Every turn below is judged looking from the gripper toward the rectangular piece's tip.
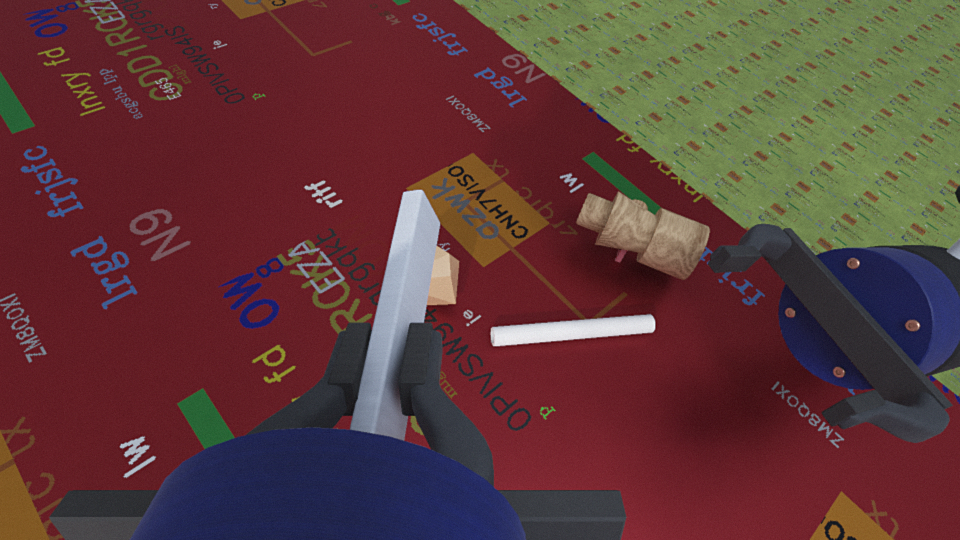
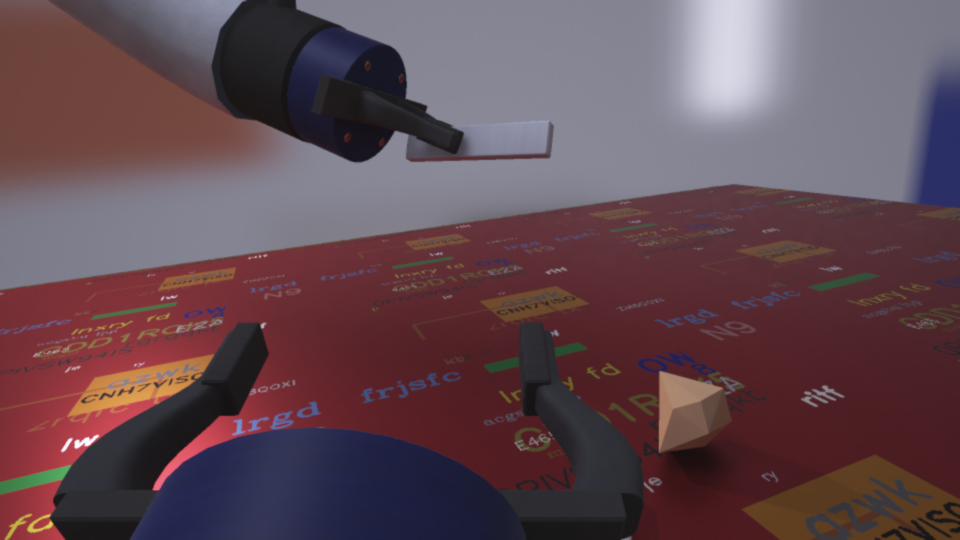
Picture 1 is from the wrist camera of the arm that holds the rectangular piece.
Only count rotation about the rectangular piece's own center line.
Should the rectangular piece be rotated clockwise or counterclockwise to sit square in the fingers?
clockwise
